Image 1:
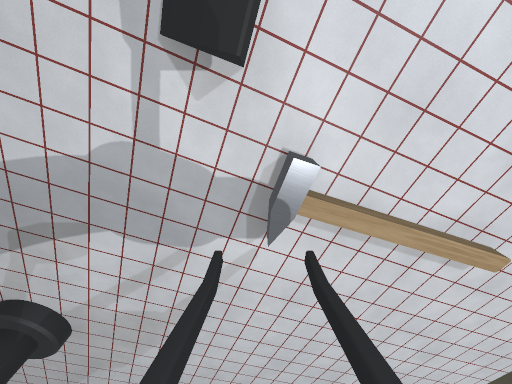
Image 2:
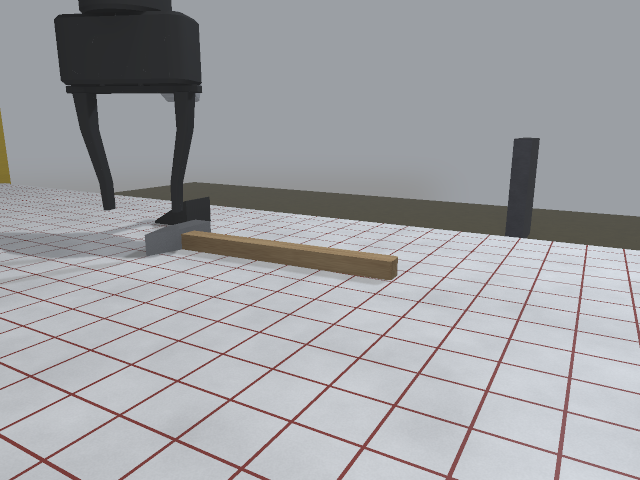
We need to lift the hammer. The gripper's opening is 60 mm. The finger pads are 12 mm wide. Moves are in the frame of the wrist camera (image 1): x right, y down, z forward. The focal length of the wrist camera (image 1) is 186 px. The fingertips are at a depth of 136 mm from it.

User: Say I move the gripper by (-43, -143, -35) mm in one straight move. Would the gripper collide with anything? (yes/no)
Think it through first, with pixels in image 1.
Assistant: Path of the gripper's tip: (263, 257) to (186, 16)
Height above the table: 41 mm to 11 mm
After 139 mm, a finger hits the wedge at (249, 32).
Answer: yes

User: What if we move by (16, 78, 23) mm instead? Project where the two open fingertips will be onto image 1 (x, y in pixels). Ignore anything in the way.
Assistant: (246, 339) and (316, 339)

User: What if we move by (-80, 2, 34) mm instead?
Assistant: (141, 246) and (207, 246)

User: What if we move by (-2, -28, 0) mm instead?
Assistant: (220, 218) and (302, 218)
